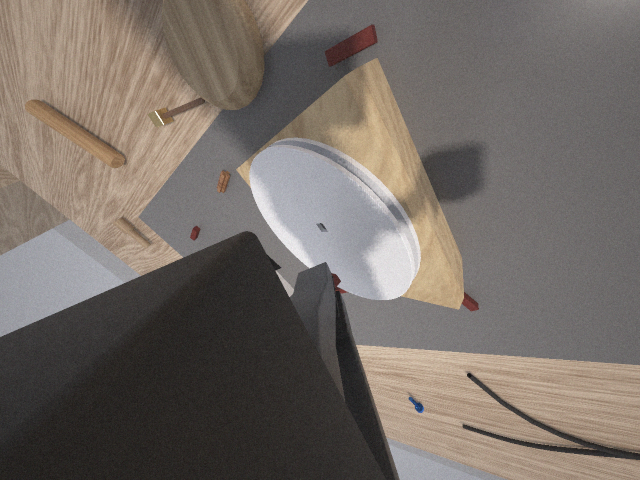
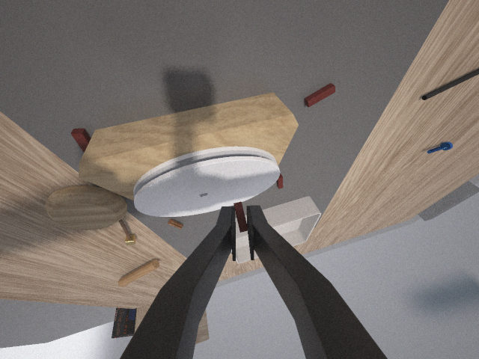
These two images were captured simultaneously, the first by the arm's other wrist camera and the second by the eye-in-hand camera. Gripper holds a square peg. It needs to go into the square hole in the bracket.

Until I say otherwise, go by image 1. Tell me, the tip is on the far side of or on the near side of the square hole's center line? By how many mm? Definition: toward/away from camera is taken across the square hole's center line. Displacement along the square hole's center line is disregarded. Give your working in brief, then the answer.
Image 1: tip at (335, 277), square hole at (321, 227)
Image 2: tip at (237, 203), square hole at (203, 194)
Let g be the gap along the axis, d the offset away from image 1's camera, and s the offset to the right in image 1
s ≈ 29.1 mm
In image 1 it looks 18.2 mm out along the axis: 0.88 g + 0.47 d - 0.05 s = 18.2
In image 2 it looks 27.5 mm across the axis (right is positive): 0.6 d + 0.8 s = 27.5
Solving: g = 18.6 mm, d = 7.0 mm
=> far side, 7.0 mm
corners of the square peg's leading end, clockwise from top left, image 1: (330, 272), (336, 274), (341, 281), (335, 279)
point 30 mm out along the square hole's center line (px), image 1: (293, 258)
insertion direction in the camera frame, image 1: [0.60, -0.67, 0.43]
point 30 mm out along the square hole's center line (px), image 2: (210, 225)
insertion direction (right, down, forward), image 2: [-0.27, -0.90, 0.34]
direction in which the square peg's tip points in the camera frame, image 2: [-0.23, -0.93, 0.29]
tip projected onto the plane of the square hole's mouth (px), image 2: (232, 184)
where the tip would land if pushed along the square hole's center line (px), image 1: (350, 258)
